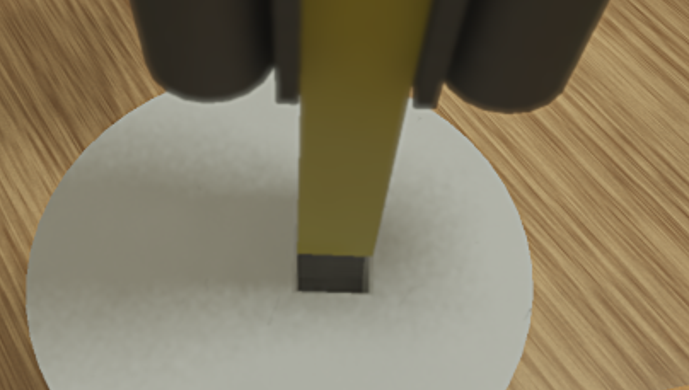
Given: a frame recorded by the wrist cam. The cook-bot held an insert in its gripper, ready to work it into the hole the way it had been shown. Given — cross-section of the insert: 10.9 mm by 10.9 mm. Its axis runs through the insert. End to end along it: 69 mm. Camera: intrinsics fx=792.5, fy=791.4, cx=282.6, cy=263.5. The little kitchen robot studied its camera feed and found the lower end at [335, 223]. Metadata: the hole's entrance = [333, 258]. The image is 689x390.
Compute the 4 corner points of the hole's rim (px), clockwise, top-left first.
[298, 226], [369, 228], [369, 292], [295, 289]

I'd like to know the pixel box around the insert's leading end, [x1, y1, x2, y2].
[301, 193, 368, 254]

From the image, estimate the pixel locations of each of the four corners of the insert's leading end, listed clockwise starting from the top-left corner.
[303, 193], [368, 196], [368, 254], [301, 251]

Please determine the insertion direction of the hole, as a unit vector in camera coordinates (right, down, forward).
[0.02, 0.48, 0.88]

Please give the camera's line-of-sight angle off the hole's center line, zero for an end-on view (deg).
29.0°

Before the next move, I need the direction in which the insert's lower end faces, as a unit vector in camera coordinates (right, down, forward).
[0.01, 0.42, 0.91]

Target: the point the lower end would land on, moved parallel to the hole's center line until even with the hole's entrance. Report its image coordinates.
[333, 254]

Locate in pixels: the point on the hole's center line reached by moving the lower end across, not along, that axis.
[335, 227]

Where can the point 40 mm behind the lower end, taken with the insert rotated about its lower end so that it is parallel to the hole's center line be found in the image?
[349, 20]

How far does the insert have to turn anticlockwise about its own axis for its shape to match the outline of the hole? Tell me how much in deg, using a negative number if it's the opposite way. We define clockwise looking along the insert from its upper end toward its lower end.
0.0

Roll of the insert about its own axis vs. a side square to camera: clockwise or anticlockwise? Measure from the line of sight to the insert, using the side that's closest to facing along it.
anticlockwise

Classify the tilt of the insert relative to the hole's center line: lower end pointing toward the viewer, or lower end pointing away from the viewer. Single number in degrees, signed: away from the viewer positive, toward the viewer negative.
3.9

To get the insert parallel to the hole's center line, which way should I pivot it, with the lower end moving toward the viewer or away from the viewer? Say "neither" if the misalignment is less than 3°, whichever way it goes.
toward
